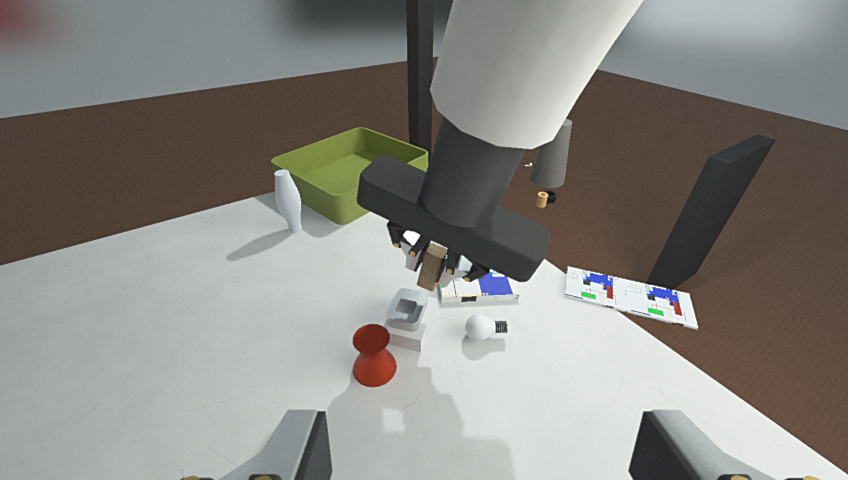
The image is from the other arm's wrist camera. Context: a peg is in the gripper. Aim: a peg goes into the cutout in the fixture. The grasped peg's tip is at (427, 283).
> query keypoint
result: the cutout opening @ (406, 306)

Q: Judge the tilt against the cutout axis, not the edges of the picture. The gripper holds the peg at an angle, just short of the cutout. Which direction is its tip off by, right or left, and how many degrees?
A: Left, 11.2 degrees
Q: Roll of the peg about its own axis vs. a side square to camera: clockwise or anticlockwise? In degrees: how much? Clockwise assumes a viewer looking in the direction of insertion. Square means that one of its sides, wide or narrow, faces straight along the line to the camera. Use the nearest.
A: Clockwise, 10.5°
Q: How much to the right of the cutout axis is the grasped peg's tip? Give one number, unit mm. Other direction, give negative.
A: 19.4
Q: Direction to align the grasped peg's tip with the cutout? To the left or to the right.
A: Left
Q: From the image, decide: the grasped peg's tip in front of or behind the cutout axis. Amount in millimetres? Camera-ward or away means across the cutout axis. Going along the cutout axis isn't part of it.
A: Behind, 10.0 mm
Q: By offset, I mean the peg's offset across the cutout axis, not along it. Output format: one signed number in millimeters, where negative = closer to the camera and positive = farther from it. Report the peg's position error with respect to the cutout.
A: 10.0
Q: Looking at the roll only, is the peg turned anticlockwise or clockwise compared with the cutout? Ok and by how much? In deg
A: Clockwise, 5.4°
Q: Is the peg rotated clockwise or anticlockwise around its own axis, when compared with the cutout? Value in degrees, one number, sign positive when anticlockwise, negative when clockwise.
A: -5.4
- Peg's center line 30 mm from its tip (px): (434, 258)
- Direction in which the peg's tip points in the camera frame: [-0.20, 0.79, 0.58]
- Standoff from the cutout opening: 18.7 mm
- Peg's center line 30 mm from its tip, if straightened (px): (427, 257)
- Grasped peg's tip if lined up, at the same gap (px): (405, 291)
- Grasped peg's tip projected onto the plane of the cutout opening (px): (427, 298)
